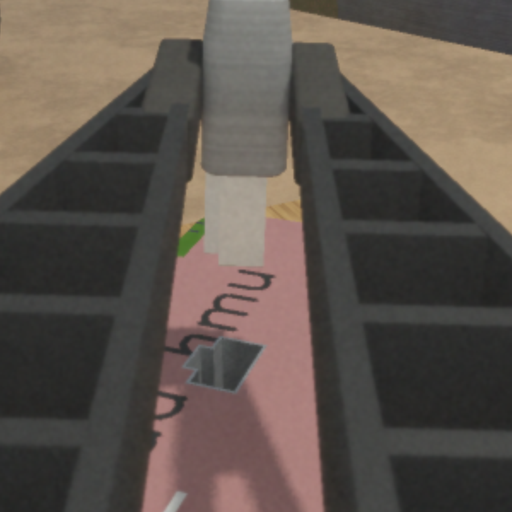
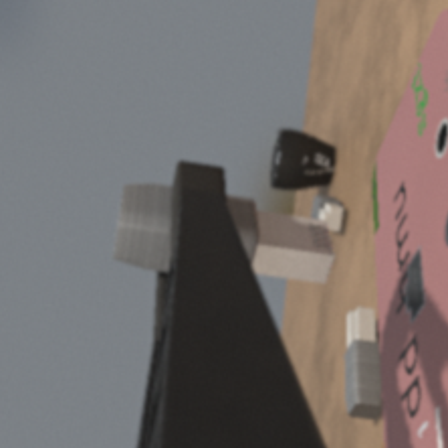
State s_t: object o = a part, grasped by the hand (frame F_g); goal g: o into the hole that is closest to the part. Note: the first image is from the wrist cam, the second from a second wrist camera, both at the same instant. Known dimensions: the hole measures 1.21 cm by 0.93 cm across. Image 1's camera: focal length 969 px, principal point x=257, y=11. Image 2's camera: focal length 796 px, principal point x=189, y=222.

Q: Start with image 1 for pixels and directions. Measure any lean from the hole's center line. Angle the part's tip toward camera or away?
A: toward
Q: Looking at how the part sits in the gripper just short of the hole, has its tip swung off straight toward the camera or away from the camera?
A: Its tip has swung 3.5° away from the camera.
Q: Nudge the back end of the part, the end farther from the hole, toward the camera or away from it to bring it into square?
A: Away from it
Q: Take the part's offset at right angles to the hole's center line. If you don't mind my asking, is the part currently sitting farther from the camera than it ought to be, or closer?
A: farther
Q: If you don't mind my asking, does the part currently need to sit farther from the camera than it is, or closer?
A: closer
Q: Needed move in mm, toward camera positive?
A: 3.3 mm
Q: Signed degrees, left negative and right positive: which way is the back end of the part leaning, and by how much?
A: +3.0°
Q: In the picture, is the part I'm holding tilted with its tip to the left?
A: Yes
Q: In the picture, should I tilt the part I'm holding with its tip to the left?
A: No
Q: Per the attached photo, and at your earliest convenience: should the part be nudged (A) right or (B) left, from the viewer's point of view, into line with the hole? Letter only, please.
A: B
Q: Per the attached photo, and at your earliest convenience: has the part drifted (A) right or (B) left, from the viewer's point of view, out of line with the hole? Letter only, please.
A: A
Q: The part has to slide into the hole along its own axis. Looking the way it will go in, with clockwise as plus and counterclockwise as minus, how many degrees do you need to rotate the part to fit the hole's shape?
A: +20.8°
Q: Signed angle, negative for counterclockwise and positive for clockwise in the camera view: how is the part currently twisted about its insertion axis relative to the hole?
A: -20.8°
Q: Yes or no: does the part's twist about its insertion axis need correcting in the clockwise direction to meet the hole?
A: Yes
